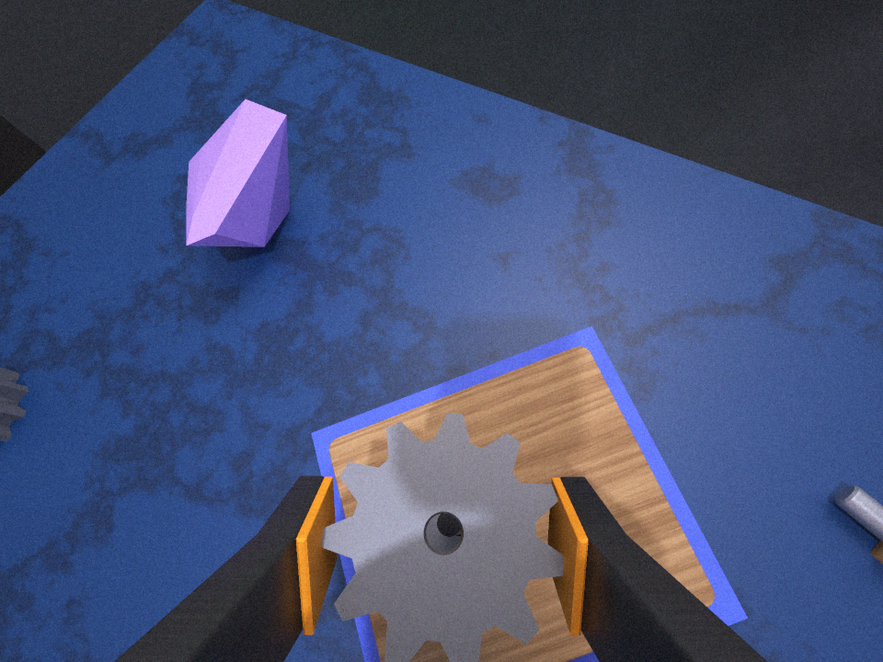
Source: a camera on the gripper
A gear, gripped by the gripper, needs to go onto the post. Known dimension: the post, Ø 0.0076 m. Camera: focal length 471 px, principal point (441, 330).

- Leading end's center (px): (443, 532)
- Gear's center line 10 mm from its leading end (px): (443, 532)
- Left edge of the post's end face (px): (436, 523)
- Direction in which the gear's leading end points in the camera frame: [0.00, 0.39, 0.92]
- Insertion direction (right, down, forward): [0.13, 0.37, 0.92]

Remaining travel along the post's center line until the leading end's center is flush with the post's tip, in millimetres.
Can't tell exactly when looking along the axis: roughly 16 to 33 mm. A side view would settle it.
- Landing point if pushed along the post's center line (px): (456, 530)

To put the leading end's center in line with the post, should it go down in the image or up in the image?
Up

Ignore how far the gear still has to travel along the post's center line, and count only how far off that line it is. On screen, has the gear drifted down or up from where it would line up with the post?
Down

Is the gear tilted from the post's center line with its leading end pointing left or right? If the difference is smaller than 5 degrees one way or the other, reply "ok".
Left

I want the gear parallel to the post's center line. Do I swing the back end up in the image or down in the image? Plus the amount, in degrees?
1 degree down
